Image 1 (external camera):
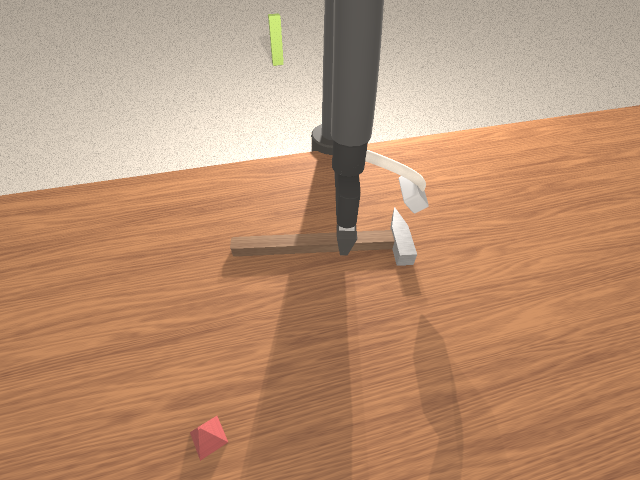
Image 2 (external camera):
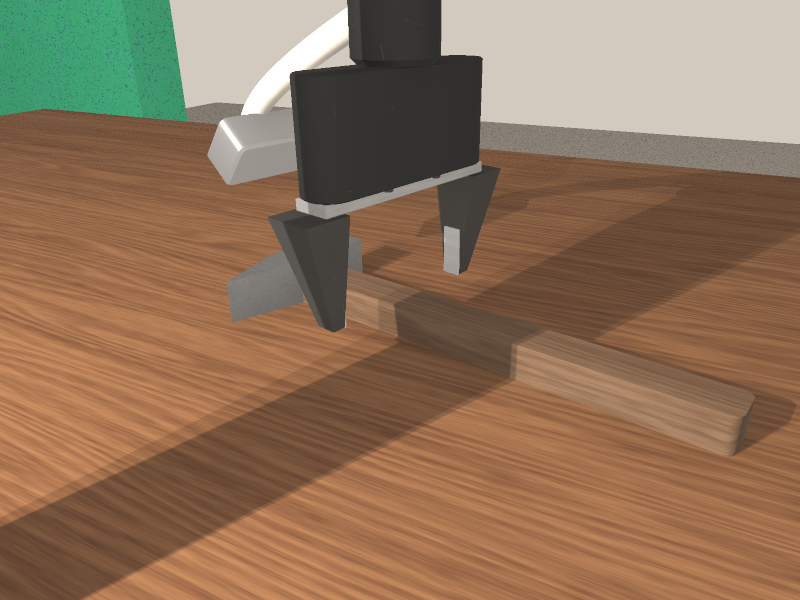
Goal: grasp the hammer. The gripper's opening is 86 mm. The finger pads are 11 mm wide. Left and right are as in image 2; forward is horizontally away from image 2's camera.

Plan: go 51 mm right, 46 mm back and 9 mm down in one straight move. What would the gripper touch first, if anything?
Nothing
